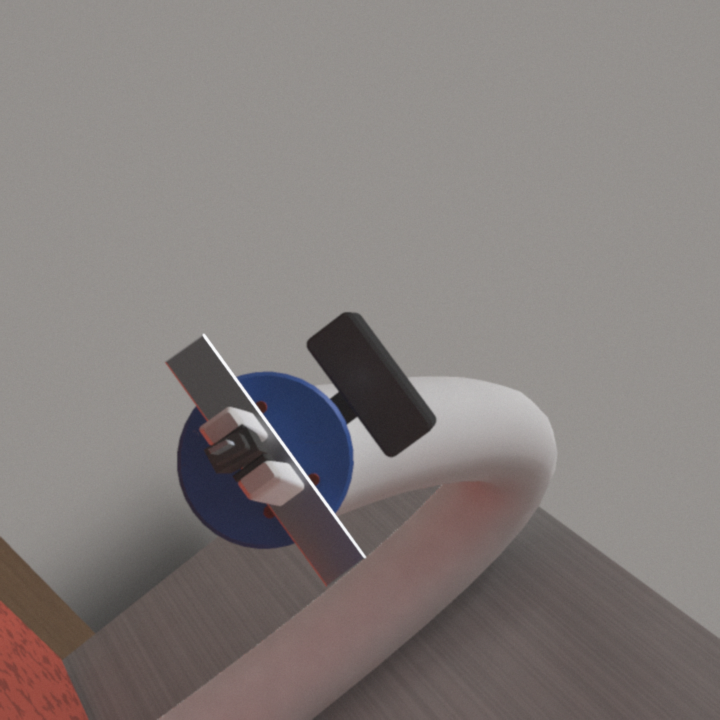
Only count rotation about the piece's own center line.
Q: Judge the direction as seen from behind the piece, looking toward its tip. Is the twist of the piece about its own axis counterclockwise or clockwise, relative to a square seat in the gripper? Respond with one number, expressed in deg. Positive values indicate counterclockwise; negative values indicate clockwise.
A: 7
